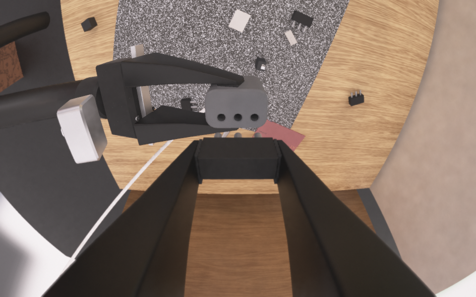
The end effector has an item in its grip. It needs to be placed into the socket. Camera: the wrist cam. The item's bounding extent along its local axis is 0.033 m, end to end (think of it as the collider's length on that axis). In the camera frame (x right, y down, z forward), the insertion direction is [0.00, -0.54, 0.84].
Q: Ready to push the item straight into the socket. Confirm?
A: Yes. It's lined up and straight, so guide it straight in.
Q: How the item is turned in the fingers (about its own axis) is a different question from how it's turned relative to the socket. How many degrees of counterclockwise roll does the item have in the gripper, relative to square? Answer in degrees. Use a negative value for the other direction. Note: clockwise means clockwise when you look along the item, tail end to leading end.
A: 0
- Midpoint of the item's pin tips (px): (237, 135)
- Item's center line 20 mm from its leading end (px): (238, 154)
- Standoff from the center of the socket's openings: 27 mm
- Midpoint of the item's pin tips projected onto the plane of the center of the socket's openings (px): (237, 117)
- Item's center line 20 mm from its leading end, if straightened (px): (238, 154)
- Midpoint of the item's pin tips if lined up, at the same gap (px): (237, 135)
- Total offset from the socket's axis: 0 mm
